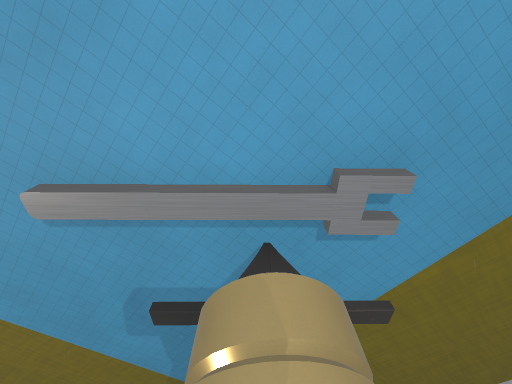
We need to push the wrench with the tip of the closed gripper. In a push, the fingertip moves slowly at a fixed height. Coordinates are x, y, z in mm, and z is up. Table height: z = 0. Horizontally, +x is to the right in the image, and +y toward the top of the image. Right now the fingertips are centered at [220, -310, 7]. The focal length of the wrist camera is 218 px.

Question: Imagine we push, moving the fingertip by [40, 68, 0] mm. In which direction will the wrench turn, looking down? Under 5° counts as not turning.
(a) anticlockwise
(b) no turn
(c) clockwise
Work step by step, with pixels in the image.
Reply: The push goes from [266, 246] to [336, 157].
In the image, it goes mostly up.
The center of mass is at [235, 202].
The push's line passes right of the center of mass.
Pushing up, right of the center of mass, turns it counterclockwise.
Answer: a

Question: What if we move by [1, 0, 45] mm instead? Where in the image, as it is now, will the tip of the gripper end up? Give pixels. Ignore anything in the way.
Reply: [273, 301]

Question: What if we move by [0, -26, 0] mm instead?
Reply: [265, 271]
